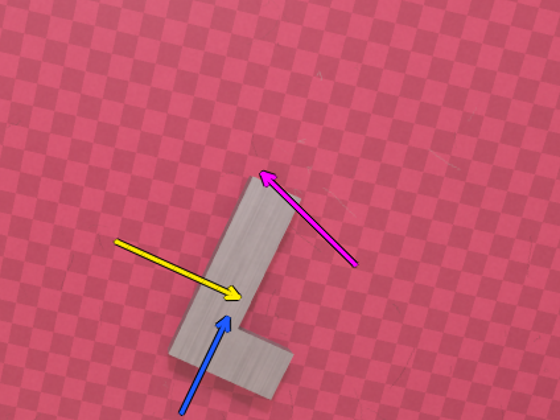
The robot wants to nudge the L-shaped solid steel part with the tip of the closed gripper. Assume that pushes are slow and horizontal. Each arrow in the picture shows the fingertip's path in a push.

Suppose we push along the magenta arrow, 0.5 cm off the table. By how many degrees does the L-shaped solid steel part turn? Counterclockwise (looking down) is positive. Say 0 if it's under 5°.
21
